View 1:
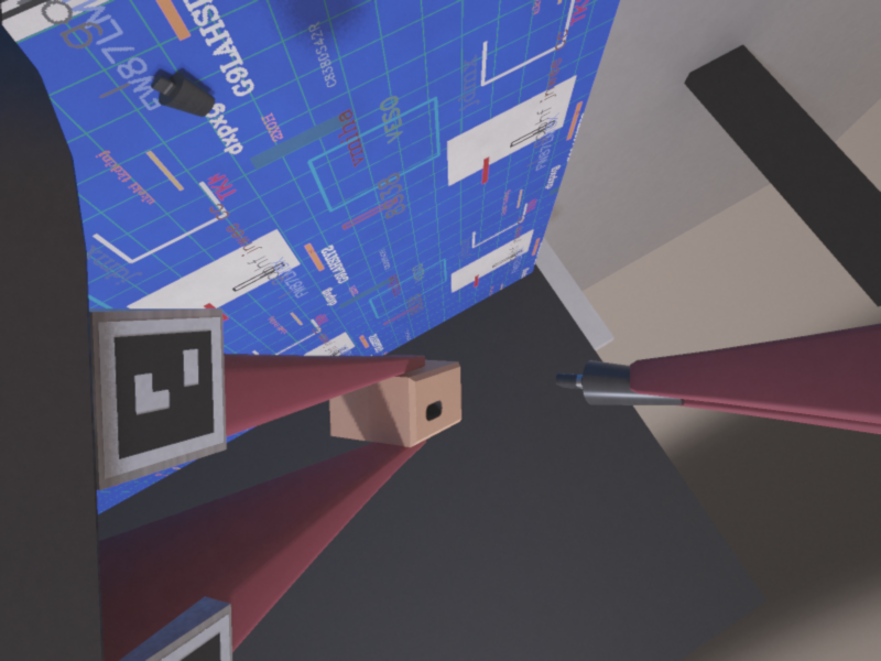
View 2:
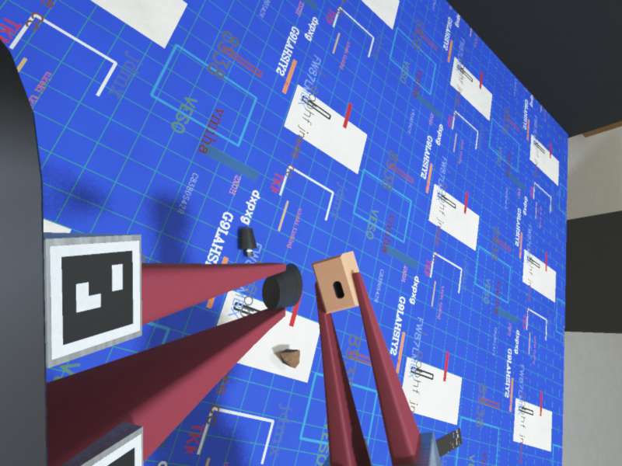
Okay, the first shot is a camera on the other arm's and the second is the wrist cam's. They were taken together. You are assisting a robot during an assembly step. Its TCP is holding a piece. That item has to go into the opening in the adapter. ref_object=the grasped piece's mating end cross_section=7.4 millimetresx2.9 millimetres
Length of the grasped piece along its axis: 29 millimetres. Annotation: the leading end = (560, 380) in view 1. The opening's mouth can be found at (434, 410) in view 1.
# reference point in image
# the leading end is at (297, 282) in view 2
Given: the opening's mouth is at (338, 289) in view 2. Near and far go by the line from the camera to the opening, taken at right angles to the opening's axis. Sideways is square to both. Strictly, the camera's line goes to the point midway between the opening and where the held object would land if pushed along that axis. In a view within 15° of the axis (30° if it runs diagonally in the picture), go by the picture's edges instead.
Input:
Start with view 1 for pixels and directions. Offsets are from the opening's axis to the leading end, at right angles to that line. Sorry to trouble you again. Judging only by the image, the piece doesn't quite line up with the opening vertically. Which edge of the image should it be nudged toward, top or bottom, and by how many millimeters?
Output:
Bottom, 10.4 mm
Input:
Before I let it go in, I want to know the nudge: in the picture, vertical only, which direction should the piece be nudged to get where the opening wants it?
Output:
Down
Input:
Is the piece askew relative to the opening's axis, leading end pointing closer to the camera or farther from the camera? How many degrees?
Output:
0 deg
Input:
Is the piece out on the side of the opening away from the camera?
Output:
Yes
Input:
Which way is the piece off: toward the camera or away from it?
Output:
Away from the camera, 8.0 mm.
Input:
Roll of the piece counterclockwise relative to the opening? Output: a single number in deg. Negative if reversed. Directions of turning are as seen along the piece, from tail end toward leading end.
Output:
-18
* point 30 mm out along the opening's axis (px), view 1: (544, 422)
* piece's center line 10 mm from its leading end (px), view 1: (600, 383)
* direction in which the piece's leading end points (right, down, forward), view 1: [-0.87, -0.03, 0.48]
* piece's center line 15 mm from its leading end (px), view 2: (284, 287)
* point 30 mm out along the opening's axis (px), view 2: (321, 300)
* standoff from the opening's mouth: 30.8 mm
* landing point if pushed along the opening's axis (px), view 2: (317, 274)
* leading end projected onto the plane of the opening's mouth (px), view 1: (451, 373)
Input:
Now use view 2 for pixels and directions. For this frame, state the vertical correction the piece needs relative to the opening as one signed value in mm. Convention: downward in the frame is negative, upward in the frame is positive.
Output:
-11.4 mm
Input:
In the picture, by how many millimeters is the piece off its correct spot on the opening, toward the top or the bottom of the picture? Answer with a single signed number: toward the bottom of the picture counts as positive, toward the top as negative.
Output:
-11.4 mm
